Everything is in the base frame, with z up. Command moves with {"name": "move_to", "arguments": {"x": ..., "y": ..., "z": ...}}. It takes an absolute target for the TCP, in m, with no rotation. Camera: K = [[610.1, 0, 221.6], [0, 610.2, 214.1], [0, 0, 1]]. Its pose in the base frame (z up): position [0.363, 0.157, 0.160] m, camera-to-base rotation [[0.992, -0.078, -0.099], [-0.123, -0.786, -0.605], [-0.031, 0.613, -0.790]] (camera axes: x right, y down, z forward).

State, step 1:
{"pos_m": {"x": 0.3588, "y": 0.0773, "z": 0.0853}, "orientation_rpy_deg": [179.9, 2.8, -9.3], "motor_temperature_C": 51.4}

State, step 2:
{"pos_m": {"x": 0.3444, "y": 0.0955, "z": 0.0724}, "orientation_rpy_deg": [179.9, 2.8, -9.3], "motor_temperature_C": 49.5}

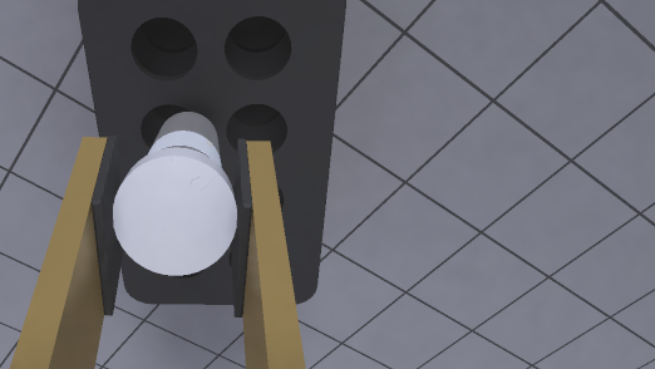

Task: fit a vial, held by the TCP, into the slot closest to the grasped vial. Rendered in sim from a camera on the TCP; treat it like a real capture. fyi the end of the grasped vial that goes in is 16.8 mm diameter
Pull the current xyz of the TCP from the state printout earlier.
{"x": 0.3444, "y": 0.0955, "z": 0.0724}
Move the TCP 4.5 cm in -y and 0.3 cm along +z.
{"name": "move_to", "arguments": {"x": 0.3444, "y": 0.0505, "z": 0.0754}}
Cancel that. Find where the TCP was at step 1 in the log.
{"x": 0.3588, "y": 0.0773, "z": 0.0853}
